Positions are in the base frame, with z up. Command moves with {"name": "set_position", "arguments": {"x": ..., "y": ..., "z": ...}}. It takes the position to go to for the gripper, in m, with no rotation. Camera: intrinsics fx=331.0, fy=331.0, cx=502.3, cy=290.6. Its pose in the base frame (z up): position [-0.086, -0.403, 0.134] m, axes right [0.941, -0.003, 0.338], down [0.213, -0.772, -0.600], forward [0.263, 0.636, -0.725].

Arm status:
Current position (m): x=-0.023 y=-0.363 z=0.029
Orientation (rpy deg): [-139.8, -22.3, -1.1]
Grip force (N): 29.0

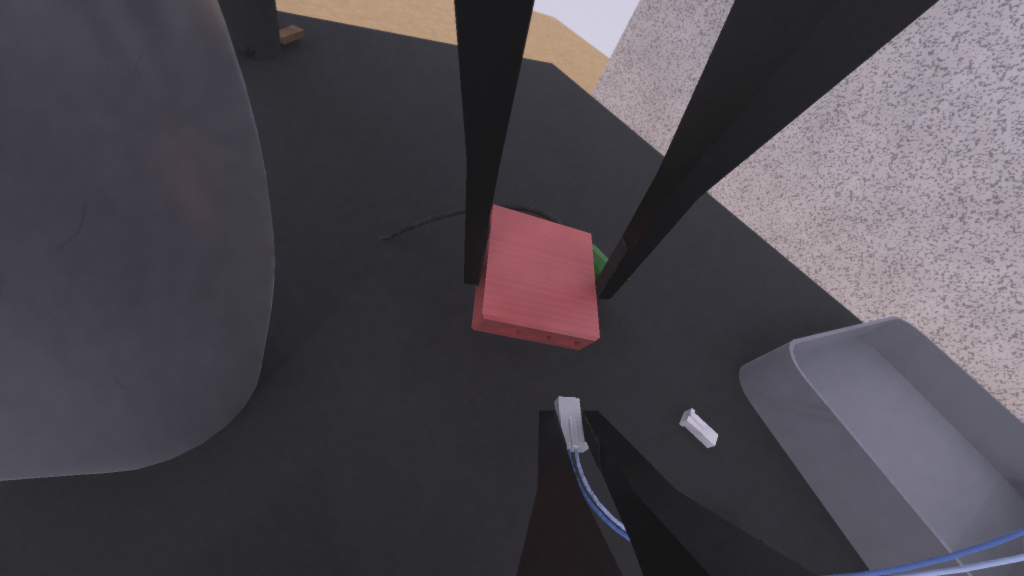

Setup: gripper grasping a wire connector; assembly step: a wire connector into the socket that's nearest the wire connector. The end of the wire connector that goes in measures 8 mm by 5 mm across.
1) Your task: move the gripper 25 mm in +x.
{"name": "set_position", "arguments": {"x": 0.002, "y": -0.363, "z": 0.029}}
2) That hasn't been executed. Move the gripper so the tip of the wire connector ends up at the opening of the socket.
{"name": "set_position", "arguments": {"x": -0.023, "y": -0.343, "z": 0.036}}
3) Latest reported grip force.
29.0 N
